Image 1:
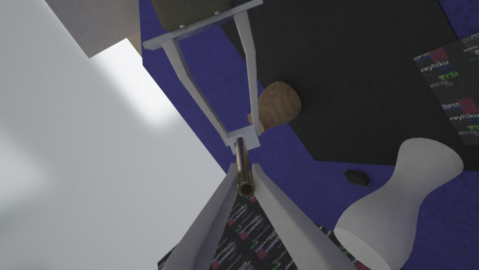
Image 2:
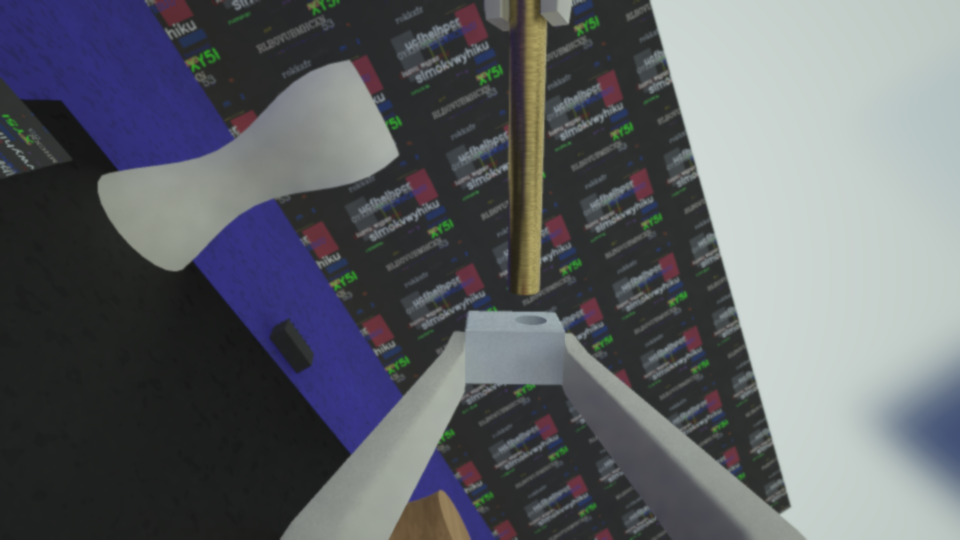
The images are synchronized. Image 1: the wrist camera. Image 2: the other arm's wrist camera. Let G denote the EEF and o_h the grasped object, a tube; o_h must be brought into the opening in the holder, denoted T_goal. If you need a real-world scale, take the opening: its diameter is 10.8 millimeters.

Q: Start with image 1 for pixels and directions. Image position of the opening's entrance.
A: (239,144)

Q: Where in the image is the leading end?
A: (240,141)

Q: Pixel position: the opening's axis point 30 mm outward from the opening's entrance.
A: (240,156)

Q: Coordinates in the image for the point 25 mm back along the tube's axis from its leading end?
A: (241,149)

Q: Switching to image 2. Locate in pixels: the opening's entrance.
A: (531,319)

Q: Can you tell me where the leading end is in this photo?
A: (523,289)

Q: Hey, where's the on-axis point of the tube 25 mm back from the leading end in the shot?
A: (524,212)

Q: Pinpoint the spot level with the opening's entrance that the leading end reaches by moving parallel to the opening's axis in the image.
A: (522,326)

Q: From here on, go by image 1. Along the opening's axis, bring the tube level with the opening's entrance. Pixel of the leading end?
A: (240,137)

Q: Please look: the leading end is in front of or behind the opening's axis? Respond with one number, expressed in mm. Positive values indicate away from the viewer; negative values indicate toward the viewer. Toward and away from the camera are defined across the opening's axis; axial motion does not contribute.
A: -8

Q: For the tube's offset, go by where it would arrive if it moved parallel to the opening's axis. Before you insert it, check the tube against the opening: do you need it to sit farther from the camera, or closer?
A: Farther

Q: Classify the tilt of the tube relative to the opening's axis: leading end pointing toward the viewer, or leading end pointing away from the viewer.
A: Away

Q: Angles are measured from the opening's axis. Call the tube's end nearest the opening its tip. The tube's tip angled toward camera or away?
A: away
